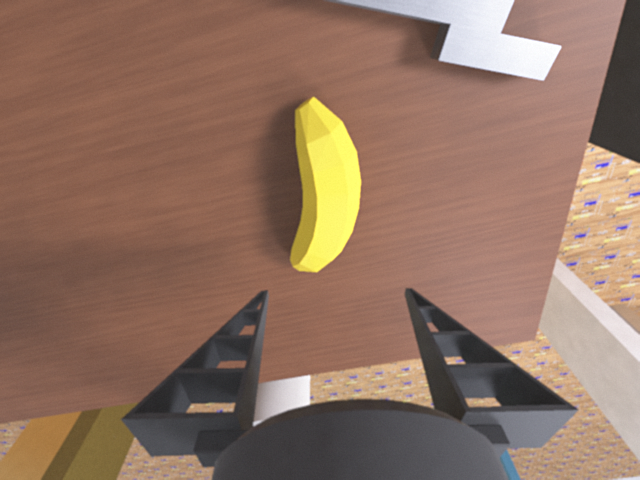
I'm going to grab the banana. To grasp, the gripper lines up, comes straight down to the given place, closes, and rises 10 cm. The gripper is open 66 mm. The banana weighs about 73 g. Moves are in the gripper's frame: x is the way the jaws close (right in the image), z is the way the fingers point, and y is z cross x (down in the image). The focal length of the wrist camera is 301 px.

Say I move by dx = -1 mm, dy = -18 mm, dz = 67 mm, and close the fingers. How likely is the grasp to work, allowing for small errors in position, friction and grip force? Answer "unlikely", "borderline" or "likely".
borderline
